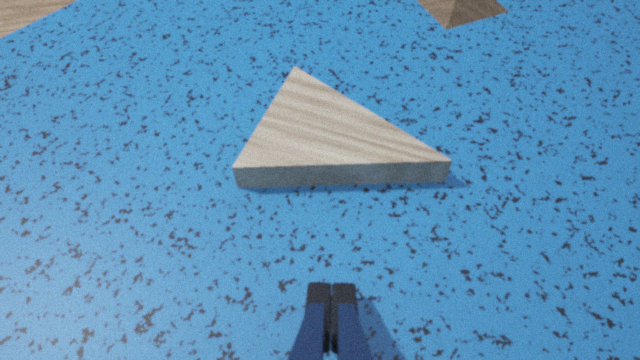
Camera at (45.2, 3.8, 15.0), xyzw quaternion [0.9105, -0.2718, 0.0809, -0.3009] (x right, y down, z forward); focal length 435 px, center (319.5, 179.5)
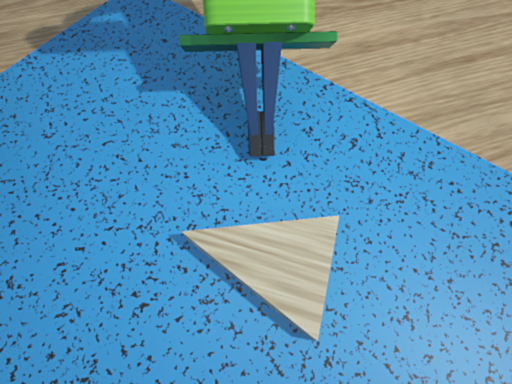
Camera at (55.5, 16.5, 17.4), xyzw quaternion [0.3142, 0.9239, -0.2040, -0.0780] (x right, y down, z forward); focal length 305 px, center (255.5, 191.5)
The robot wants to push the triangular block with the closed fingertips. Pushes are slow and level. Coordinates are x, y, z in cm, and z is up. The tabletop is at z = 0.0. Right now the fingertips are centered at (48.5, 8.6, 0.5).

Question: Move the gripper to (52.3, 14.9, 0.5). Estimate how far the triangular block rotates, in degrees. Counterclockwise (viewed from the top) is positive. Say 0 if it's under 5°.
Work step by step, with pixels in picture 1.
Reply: The push goes from (331, 291) to (324, 134).
In picture 1, it goes mostly up.
The center of mass is at (324, 138).
The push's line passes through the center of mass.
Pushing up, through the center of mass, slides it with almost no turn.
Answer: 0
